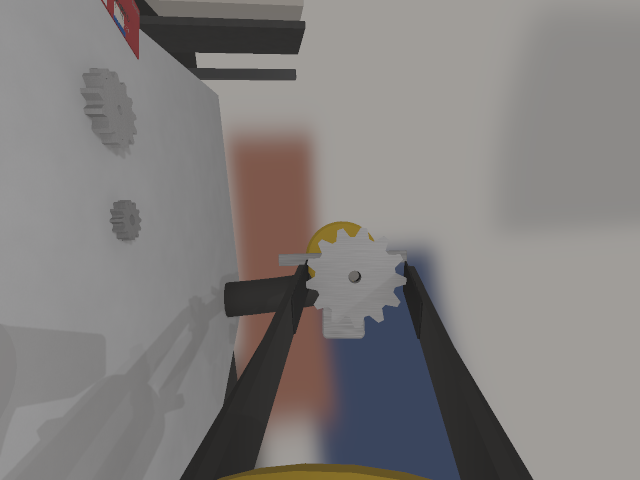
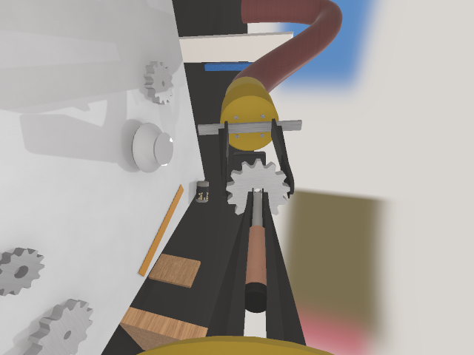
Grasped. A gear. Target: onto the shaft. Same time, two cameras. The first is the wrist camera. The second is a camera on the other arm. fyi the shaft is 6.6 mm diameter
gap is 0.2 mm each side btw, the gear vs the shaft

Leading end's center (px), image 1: [354, 275]
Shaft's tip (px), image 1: [353, 275]
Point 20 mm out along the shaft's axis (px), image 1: [356, 280]
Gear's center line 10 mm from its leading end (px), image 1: [354, 276]
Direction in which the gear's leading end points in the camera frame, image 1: [0.12, 0.04, 0.99]
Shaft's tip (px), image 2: [257, 195]
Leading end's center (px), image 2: [257, 192]
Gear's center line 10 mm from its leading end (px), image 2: [257, 188]
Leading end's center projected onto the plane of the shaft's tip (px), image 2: [257, 197]
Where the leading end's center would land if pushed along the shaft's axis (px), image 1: [353, 273]
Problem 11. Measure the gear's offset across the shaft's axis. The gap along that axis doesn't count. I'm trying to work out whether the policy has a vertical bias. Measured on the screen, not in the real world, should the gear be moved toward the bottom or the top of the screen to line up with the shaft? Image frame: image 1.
Bottom
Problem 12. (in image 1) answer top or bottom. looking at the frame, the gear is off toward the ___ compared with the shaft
top
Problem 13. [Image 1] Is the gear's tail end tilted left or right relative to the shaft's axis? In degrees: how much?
Left, 5 deg
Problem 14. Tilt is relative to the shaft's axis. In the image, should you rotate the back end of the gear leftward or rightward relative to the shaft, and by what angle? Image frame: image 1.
Rightward, 5°
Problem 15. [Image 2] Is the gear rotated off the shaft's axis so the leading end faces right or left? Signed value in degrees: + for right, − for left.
5
